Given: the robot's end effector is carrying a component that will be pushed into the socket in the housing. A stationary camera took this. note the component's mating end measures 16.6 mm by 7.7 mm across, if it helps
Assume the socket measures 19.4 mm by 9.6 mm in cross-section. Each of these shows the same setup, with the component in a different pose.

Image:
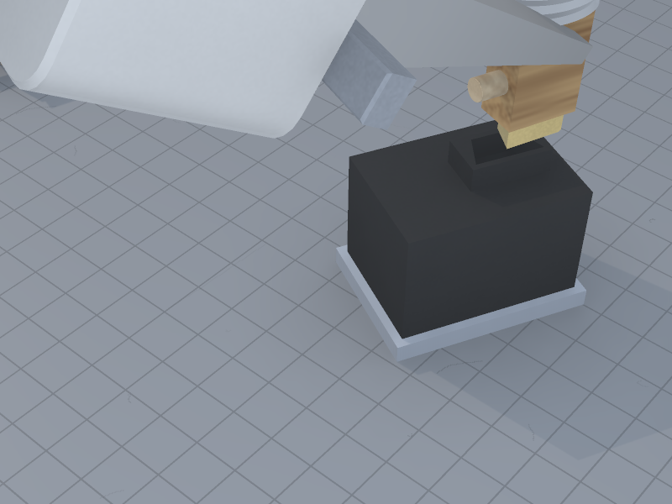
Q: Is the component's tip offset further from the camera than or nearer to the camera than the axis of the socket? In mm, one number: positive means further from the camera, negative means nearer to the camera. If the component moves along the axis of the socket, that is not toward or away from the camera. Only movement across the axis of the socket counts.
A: -3.8

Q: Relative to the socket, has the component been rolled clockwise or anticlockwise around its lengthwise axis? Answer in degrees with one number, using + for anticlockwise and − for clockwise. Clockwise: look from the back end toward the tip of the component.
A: 7

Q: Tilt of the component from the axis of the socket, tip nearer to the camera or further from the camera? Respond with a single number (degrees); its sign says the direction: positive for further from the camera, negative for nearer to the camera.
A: -2

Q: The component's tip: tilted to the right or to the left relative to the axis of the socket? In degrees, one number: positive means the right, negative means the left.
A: -1
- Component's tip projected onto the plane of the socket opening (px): (520, 156)

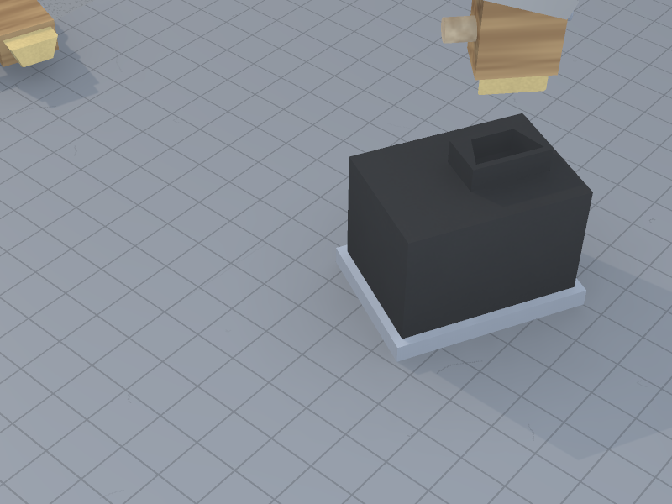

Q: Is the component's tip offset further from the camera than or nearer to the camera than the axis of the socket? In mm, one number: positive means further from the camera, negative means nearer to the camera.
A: -0.3

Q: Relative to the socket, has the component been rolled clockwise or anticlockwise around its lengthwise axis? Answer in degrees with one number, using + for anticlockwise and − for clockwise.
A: -17

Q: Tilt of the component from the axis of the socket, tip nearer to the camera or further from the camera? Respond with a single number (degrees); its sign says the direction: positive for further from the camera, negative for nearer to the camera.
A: 7

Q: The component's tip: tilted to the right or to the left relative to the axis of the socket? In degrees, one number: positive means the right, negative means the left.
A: -1
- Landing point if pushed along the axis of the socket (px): (500, 145)

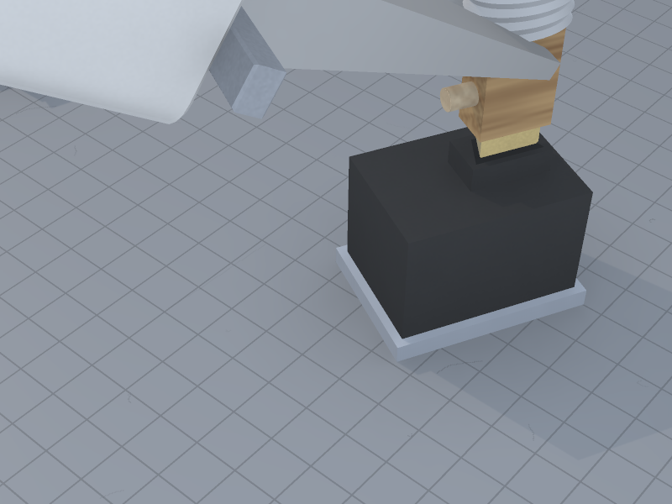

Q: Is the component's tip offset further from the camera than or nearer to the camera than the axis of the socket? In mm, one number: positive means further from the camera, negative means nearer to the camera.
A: 0.0

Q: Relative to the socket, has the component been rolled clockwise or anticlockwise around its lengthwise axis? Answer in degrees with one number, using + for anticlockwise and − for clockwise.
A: 0

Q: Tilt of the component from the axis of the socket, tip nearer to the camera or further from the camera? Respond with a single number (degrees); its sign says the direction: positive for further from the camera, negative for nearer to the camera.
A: 0

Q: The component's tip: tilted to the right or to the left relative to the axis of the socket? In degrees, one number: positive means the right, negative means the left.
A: 0
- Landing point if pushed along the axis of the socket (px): (501, 144)

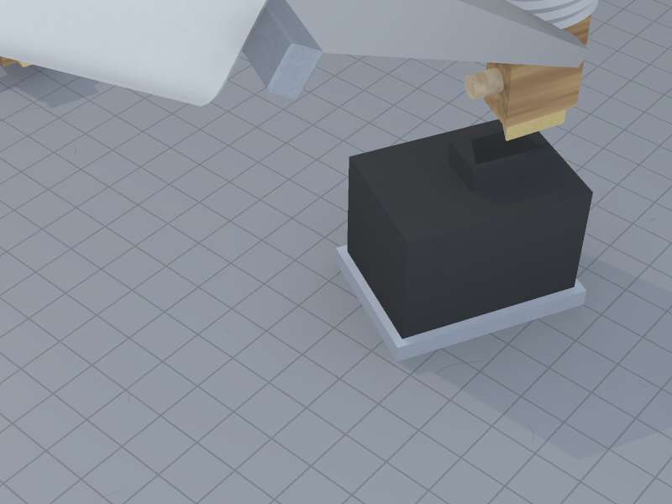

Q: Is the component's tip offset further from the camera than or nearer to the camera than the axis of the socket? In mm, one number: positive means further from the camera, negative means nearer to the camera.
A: 3.2

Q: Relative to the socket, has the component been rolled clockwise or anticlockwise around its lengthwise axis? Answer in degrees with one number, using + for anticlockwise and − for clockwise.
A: 0

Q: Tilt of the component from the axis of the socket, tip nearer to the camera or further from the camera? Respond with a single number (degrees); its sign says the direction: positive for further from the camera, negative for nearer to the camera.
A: 6

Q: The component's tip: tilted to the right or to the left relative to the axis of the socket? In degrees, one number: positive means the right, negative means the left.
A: 1
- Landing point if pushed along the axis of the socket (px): (525, 140)

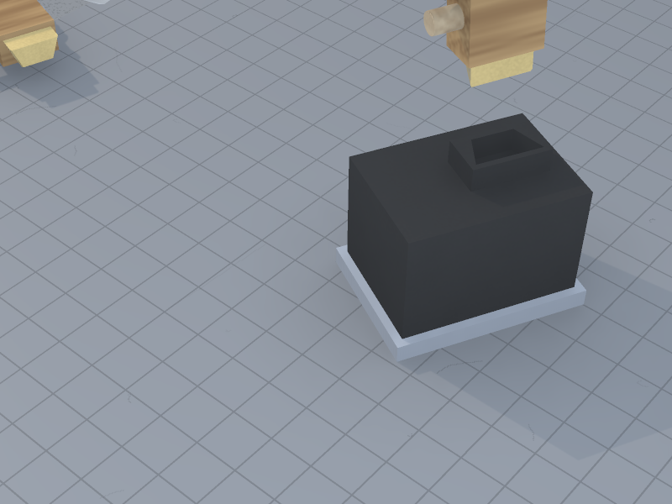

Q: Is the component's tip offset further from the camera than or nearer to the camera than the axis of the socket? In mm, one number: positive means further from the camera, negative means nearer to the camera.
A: -2.3

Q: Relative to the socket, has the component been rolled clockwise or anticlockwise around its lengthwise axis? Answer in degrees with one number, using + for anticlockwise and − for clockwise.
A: 0

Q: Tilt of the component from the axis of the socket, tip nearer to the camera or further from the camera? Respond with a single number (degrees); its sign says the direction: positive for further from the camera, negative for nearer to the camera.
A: -2

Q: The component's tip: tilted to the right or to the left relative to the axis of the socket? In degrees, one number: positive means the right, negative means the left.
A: 4
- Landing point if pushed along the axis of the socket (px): (485, 148)

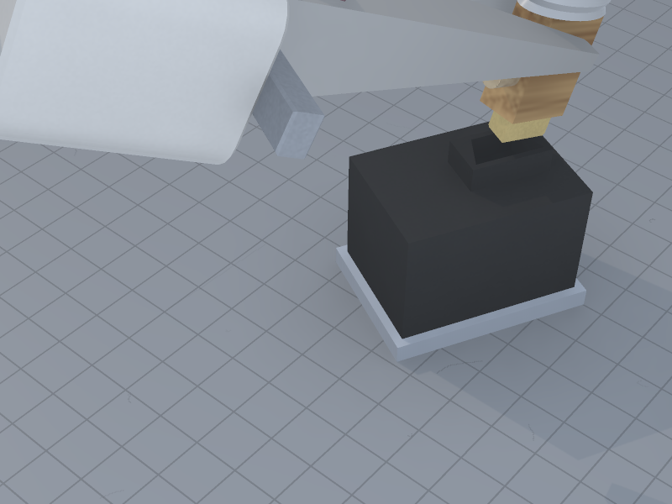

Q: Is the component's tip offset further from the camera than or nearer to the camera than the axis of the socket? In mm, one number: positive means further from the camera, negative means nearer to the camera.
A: 2.5

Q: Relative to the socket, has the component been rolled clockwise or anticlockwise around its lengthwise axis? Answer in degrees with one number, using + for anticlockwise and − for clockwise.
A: 16

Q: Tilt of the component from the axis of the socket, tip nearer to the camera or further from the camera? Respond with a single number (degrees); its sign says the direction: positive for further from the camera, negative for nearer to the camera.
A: -12

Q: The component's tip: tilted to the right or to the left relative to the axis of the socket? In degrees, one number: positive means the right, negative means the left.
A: -13
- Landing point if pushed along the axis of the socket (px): (511, 140)

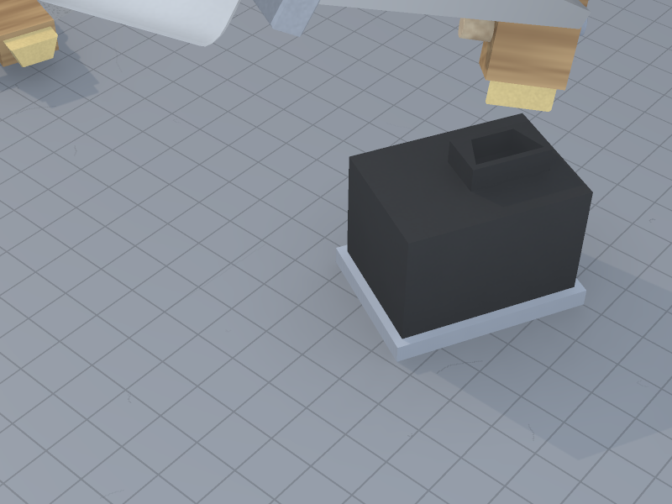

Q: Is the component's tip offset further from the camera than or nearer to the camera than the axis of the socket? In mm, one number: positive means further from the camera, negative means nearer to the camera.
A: 1.6

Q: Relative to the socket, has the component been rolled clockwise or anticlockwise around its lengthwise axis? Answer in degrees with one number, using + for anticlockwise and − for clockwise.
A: -21

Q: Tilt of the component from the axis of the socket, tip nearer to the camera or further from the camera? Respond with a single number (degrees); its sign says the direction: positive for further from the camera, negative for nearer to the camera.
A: -15

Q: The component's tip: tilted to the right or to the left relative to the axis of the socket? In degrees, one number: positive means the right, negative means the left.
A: -6
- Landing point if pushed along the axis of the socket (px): (510, 142)

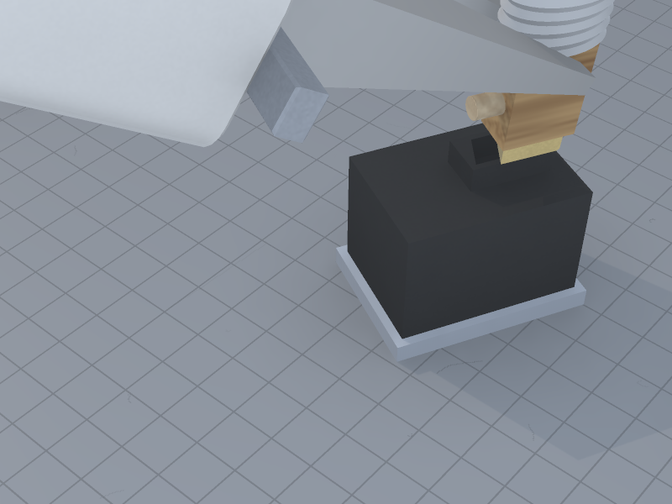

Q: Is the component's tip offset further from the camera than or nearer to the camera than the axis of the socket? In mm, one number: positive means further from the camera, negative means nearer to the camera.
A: -4.0

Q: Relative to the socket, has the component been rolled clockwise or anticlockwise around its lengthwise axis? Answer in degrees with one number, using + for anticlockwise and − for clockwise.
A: 0

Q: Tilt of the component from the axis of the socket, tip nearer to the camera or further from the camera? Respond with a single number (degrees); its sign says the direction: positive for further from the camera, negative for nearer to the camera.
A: 5

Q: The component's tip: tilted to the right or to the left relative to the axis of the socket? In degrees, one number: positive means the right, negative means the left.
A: -4
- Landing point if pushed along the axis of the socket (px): (521, 156)
